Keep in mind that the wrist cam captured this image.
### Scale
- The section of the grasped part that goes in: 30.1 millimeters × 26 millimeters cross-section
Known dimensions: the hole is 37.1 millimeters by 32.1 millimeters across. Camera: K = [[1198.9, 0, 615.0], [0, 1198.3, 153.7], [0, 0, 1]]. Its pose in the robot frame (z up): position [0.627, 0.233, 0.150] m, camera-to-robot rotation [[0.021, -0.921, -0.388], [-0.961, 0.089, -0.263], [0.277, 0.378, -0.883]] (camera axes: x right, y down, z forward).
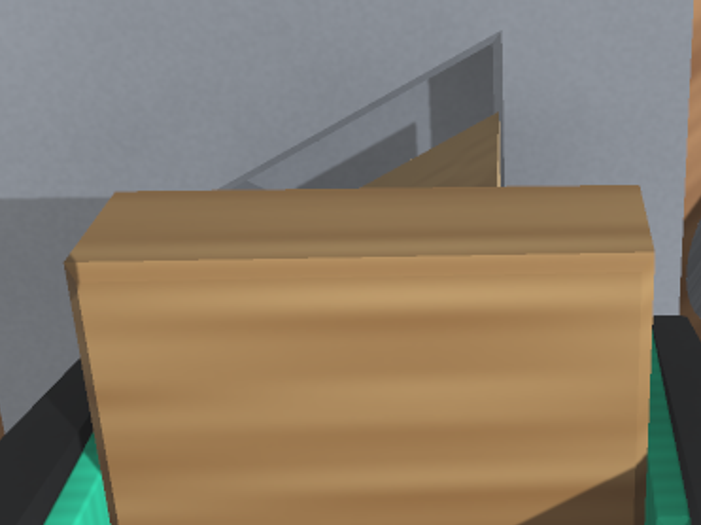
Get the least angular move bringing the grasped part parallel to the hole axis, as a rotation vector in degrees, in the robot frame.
[0, 0, 0]
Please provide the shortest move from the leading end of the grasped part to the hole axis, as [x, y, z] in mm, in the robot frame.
[2.9, 2.6, -0.5]
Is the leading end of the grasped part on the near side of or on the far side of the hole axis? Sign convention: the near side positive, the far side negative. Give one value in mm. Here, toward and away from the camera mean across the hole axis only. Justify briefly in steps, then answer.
Leading end at (420, 242), hole at (396, 209)
Gap along the axis ≈ 2.1 mm
Pushed straight in, it lands at (422, 233)
Its miss has a component of 18.8 px to the far side
Scale that way ≈ 8.24 px/mm
Offset = 18.8 / 8.24 = 2.3 mm
Final answer: -2.3
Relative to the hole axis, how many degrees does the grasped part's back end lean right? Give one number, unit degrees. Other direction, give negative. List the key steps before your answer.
Leading end at (420, 242)
30 mm back along its center line: (395, 403)
If it were straight, that would be at (395, 402)
The difference has a component of 0.2 px right
At about 11.9 px/mm, that's 0.2 / 11.9 = 0.0 mm
Its back end leans asin(0.0 / 30) = 0° that way
Final answer: 0
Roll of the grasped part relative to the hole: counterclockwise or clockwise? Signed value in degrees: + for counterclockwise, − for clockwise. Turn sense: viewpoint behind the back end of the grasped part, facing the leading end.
0
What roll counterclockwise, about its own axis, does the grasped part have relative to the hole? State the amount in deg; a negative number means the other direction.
0
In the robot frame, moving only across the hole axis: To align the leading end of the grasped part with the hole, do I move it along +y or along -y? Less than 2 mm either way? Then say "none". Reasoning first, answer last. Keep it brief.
Move right ≈ -3.2 mm, along [-0.21, -0.96, 0.20]
Move to the far side ≈ -2.3 mm, along [-0.98, 0.20, -0.04]
y: -3.2 × -0.96 + -2.3 × 0.2 = 2.6 mm
Final answer: +y
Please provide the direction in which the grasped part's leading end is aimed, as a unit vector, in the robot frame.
[0.00, -0.20, -0.98]
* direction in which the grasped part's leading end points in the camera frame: [-0.08, -0.39, 0.92]
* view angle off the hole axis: 26 degrees
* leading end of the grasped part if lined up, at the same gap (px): (394, 218)
